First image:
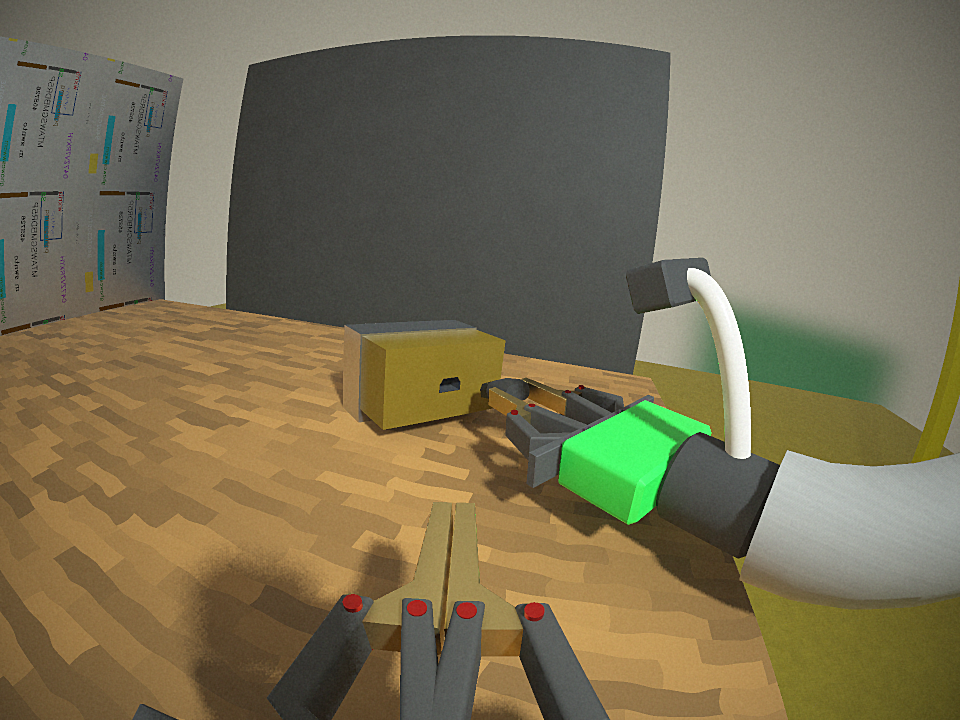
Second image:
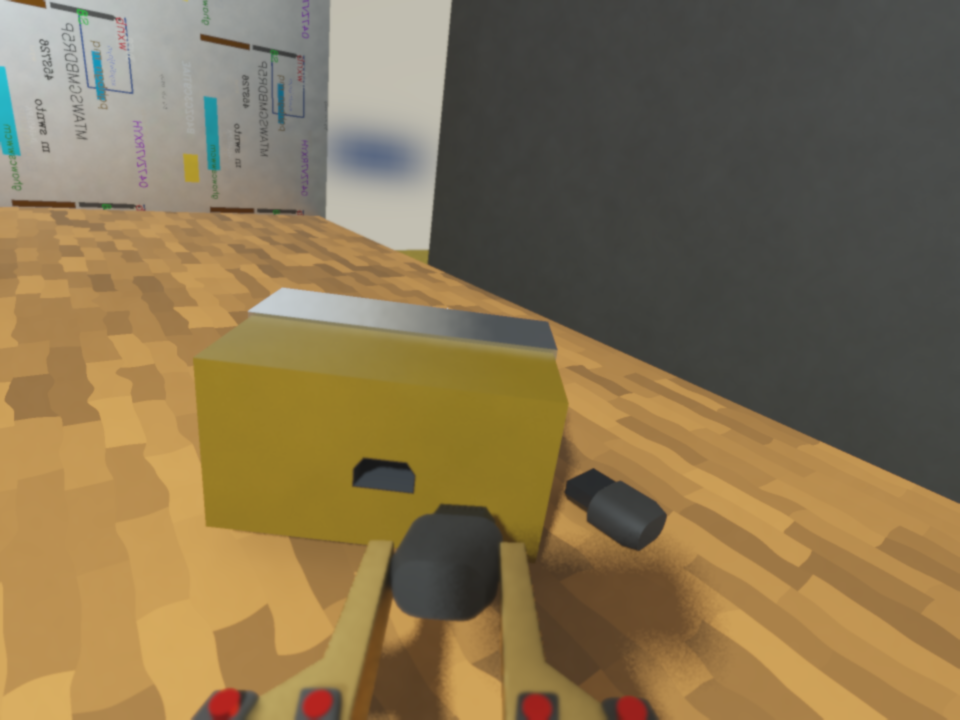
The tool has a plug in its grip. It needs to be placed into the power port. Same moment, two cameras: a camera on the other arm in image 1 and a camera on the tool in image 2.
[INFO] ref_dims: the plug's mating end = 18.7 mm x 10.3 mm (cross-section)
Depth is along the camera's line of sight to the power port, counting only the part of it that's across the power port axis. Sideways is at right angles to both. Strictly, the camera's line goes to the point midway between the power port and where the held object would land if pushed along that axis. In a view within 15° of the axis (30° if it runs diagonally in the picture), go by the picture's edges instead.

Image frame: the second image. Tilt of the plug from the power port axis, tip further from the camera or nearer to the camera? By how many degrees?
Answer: Further, 14°
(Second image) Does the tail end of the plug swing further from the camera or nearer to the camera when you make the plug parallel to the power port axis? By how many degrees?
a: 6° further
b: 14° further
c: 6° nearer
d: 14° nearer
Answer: b
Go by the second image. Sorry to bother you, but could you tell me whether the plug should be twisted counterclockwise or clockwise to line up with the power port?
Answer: Clockwise
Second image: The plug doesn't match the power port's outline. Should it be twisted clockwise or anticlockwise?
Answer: clockwise
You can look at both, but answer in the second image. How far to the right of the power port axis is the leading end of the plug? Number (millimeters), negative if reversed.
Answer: 25.8
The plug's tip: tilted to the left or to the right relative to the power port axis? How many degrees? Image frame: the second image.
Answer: Right, 8°
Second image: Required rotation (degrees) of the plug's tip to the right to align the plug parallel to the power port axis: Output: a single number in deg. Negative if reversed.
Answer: -8
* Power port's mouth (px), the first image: (450, 384)
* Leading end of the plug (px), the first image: (490, 388)
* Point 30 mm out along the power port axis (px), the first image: (473, 397)
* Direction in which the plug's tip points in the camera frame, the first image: [-0.52, -0.03, 0.85]
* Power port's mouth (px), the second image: (384, 475)
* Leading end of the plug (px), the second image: (462, 522)
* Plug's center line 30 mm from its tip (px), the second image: (444, 574)
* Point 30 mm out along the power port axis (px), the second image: (363, 540)
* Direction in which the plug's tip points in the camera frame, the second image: [0.11, -0.10, 0.99]
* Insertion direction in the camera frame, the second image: [0.02, -0.37, 0.93]
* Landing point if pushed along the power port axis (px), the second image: (465, 485)
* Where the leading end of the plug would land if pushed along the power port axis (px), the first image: (476, 381)
